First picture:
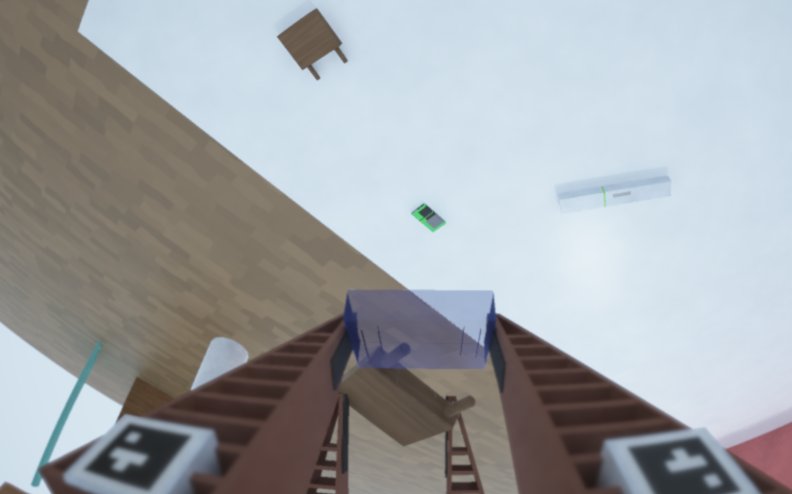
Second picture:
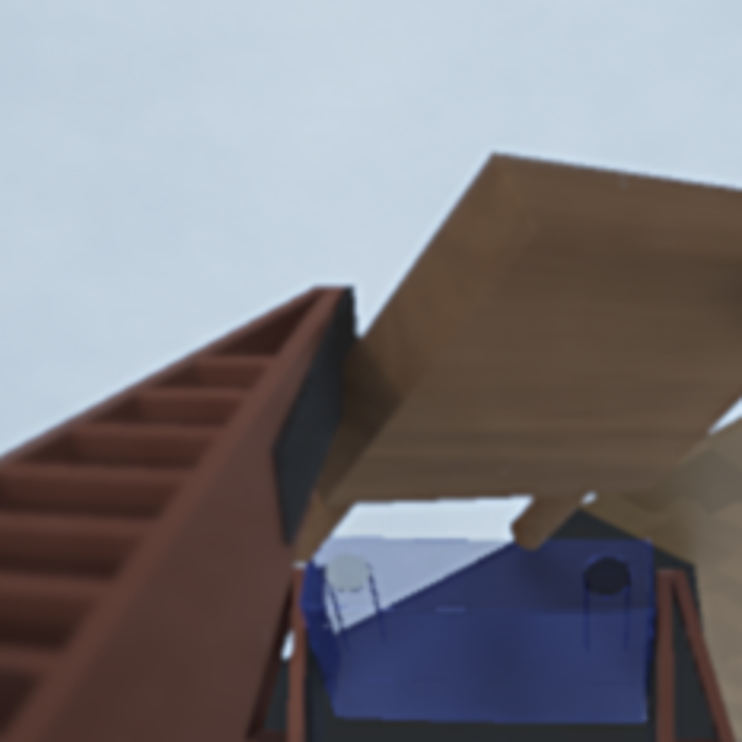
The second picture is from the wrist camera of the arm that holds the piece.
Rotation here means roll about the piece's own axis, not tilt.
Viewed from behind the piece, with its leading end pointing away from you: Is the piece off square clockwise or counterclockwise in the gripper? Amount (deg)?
27 deg counterclockwise
